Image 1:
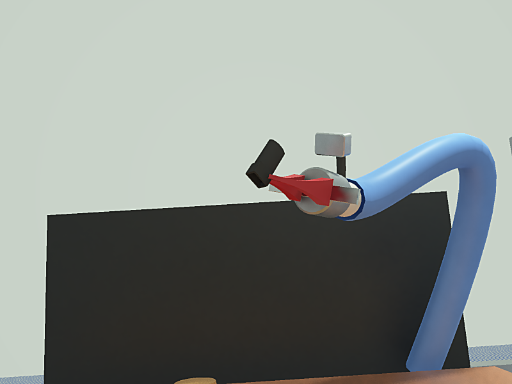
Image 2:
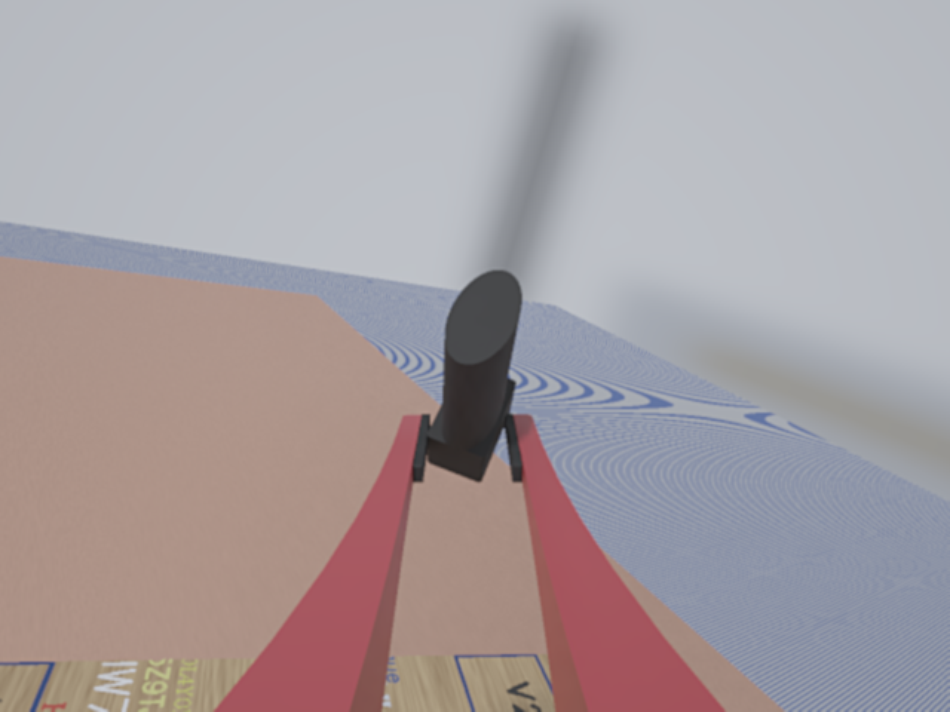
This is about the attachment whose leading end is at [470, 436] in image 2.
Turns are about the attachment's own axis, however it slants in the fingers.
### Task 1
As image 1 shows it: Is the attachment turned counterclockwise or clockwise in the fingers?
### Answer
counterclockwise

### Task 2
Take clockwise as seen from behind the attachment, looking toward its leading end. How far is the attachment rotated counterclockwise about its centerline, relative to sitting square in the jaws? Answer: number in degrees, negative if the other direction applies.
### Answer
-22

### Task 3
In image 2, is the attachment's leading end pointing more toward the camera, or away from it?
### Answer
away
